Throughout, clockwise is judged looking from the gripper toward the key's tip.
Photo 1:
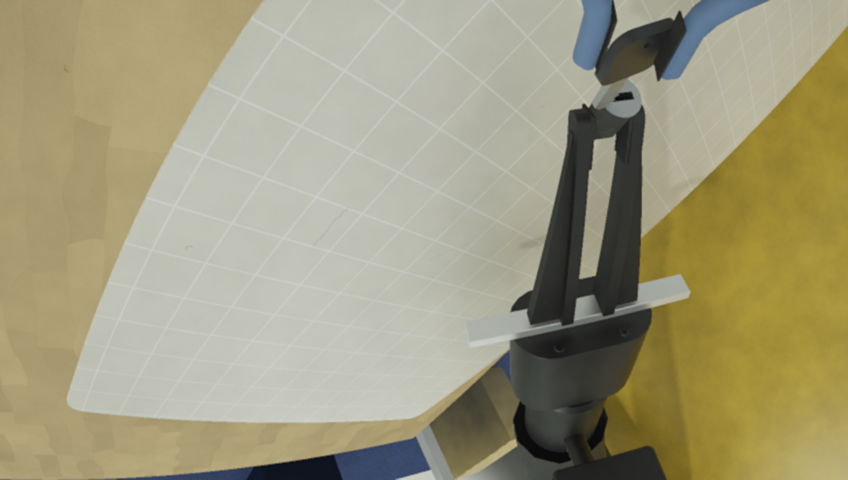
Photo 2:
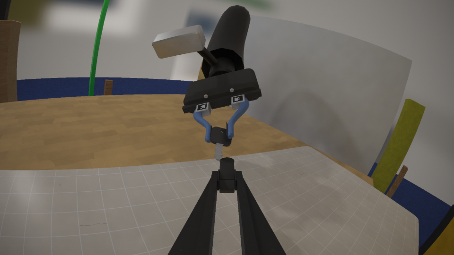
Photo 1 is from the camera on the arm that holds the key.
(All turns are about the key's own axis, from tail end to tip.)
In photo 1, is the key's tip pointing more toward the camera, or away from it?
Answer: Away
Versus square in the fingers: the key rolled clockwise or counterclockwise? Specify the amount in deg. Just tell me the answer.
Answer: Counterclockwise, 30°
